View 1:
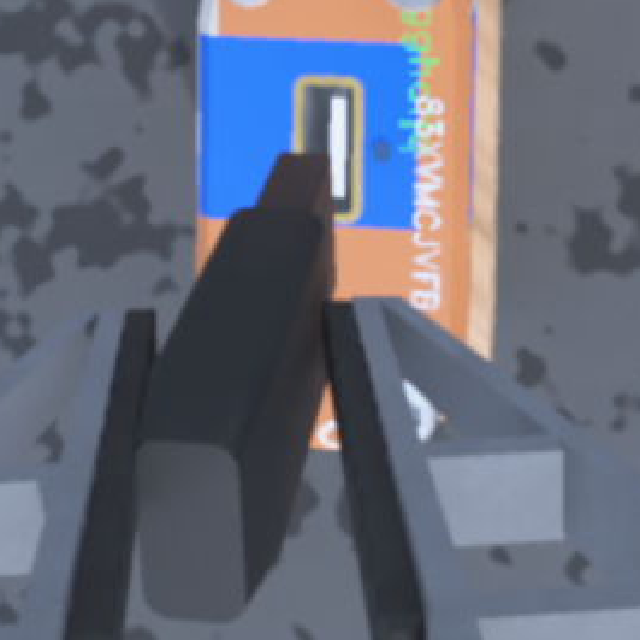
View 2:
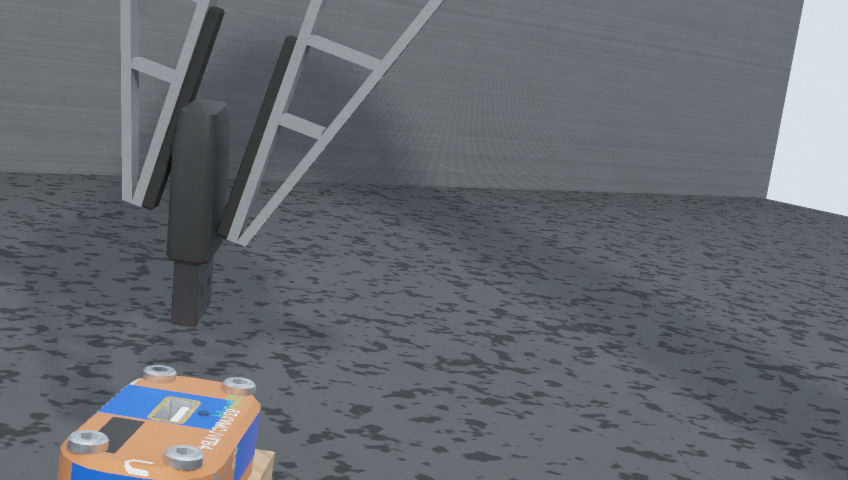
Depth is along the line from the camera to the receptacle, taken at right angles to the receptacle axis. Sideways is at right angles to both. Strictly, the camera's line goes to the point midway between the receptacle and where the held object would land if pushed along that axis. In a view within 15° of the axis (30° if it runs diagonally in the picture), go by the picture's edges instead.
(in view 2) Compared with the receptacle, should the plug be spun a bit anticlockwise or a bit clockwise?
clockwise

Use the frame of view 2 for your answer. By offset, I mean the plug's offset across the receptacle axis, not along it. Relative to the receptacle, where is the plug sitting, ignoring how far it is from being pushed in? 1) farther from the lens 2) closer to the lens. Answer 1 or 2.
2

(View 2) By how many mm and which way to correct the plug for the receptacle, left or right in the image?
0.9 mm left

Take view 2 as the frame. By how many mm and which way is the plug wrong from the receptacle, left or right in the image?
0.9 mm right

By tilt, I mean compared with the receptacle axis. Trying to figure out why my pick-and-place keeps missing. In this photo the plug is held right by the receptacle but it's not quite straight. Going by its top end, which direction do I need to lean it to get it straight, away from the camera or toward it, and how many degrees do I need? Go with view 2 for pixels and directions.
Away from the camera, 8°

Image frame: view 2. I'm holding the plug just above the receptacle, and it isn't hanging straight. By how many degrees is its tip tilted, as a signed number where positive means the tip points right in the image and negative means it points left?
3°

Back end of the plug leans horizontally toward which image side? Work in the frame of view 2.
Left

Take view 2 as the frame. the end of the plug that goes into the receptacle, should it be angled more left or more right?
left
